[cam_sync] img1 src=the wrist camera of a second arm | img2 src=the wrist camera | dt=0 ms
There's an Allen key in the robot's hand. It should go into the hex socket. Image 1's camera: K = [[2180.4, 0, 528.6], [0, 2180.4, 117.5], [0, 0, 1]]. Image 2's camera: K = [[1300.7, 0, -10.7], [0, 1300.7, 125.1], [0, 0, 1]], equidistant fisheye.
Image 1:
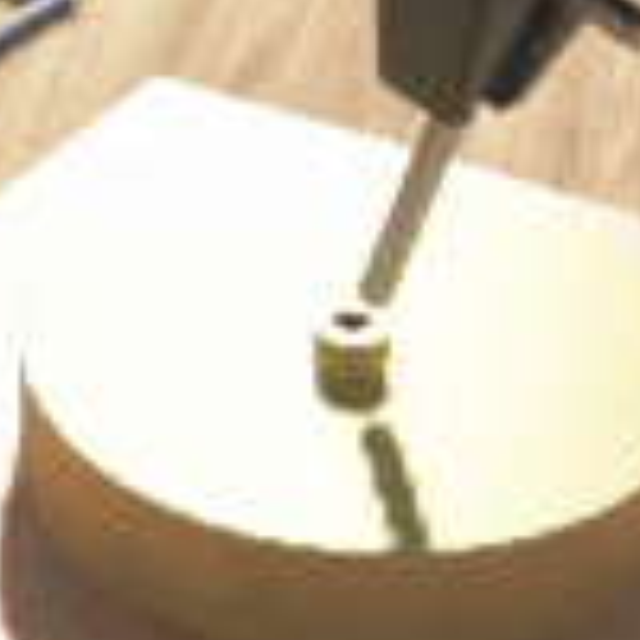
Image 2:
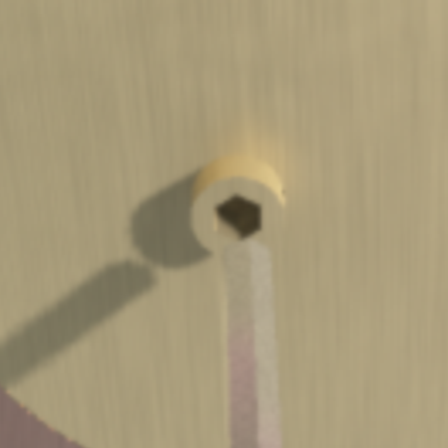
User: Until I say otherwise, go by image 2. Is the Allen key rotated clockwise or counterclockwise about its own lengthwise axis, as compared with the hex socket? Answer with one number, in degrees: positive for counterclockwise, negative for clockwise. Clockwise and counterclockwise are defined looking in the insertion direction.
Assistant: -11

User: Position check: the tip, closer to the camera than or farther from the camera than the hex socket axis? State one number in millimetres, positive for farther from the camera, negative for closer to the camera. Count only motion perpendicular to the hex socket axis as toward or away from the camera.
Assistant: +2.2

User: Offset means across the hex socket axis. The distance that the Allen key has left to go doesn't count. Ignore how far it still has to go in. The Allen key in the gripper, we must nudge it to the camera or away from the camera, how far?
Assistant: To the camera, 2.2 mm.

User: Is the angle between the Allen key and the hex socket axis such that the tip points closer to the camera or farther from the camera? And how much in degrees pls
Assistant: 15 degrees closer

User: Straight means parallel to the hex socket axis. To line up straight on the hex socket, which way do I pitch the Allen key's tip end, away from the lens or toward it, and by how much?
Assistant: Away from the lens, 15°
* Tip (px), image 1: [372, 298]
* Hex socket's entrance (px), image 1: [351, 321]
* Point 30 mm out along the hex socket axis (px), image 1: [369, 105]
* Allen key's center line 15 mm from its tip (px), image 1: [411, 203]
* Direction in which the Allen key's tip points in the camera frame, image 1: [-0.35, 0.79, 0.51]
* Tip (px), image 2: [245, 254]
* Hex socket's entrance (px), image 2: [237, 218]
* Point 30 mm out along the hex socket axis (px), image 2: [240, 387]
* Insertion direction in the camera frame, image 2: [0.16, -0.42, 0.89]
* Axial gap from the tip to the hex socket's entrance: 3.7 mm
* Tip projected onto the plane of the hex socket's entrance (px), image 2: [244, 236]
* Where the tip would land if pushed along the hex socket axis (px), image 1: [370, 323]

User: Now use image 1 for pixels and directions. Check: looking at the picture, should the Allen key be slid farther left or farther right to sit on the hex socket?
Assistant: Farther left

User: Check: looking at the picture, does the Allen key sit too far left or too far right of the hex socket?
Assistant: Too far right
